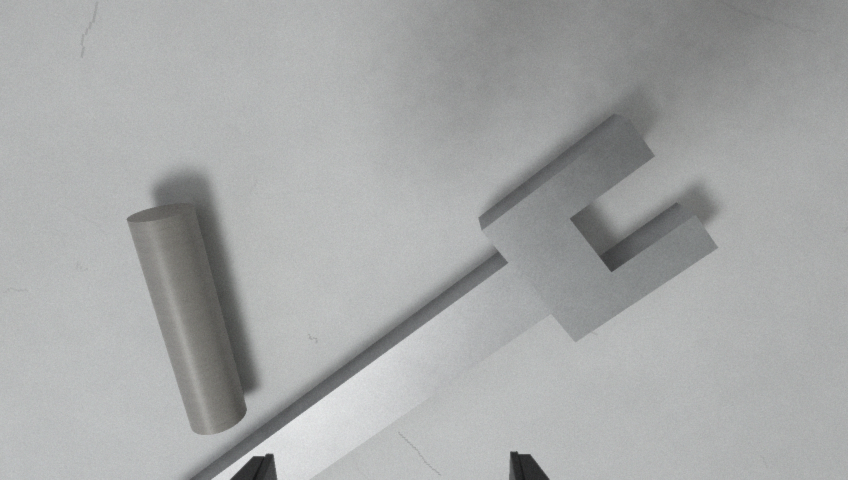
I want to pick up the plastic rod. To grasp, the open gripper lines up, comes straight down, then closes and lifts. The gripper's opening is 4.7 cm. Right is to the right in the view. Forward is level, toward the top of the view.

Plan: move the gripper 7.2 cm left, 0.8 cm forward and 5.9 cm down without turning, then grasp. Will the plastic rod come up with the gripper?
No.

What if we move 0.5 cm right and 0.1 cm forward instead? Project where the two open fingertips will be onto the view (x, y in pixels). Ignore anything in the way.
(303, 472) and (535, 470)

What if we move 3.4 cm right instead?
(444, 478) and (678, 476)

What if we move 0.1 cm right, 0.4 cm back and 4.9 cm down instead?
(329, 358) and (490, 356)

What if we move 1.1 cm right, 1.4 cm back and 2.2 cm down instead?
(351, 455) and (539, 453)

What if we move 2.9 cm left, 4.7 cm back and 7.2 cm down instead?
(265, 427) and (394, 426)
